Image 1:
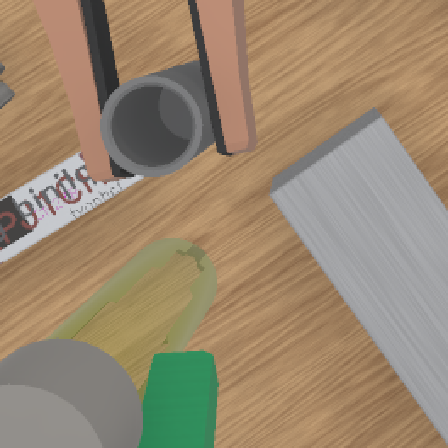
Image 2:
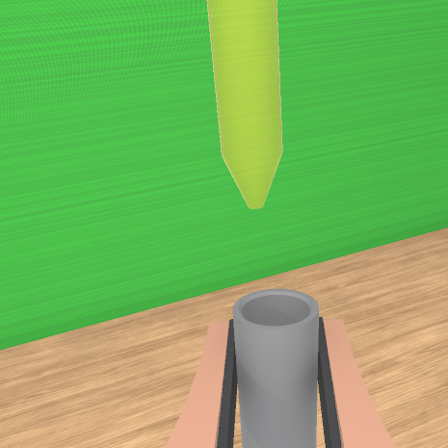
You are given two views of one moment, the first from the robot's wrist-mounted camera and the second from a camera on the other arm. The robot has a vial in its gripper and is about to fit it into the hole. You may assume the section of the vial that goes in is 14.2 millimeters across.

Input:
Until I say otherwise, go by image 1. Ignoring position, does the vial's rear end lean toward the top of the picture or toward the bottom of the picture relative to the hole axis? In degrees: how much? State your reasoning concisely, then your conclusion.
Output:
Tip at (186,265)
50 mm back along its center line: (115,352)
If it were straight, that would be at (107,361)
The difference has a component of 9.0 px toward the top of the picture
At about 7.93 px/mm, that's 9.0 / 7.93 = 1.1 mm
Its rear end leans asin(1.1 / 50) = 1° that way, so its tip points toward the bottom of the picture
Final answer: 1° up
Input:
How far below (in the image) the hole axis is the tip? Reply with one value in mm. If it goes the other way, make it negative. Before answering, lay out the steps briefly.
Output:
Tip at (186,265), hole at (151,126)
Gap along the axis ≈ 15.6 mm
Pushed straight in, it lands at (203,245)
Its miss has a component of 118.5 px toward the bottom of the picture
Scale that way ≈ 5.47 px/mm
Offset = 118.5 / 5.47 = 21.7 mm
Final answer: +21.7
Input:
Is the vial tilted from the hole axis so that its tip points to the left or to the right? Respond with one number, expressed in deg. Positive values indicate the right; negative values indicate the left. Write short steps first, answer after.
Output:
Tip at (186,265)
50 mm back along its center line: (115,352)
If it were straight, that would be at (107,361)
The difference has a component of 8.2 px to the right
At about 8.1 px/mm, that's 8.2 / 8.1 = 1.0 mm
Its rear end leans asin(1.0 / 50) = 1° that way, so its tip points to the left
Final answer: -1
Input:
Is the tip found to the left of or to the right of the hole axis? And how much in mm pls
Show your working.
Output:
Tip at (186,265), hole at (151,126)
Gap along the axis ≈ 15.6 mm
Pushed straight in, it lands at (203,245)
Its miss has a component of 50.0 px to the right
Scale that way ≈ 5.53 px/mm
Offset = 50.0 / 5.53 = 9.0 mm
Final answer: 9.0 mm right
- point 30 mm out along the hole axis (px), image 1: (106,149)
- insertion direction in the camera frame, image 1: [-0.02, -0.07, 1.00]
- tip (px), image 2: (255,206)
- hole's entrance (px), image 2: (275,307)
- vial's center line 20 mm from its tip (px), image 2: (249,120)
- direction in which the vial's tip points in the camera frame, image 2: [0.05, 0.89, 0.45]
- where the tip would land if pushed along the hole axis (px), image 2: (258,265)
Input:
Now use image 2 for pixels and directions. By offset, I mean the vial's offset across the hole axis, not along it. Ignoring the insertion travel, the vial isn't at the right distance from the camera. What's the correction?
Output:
Bring it closer to the camera.
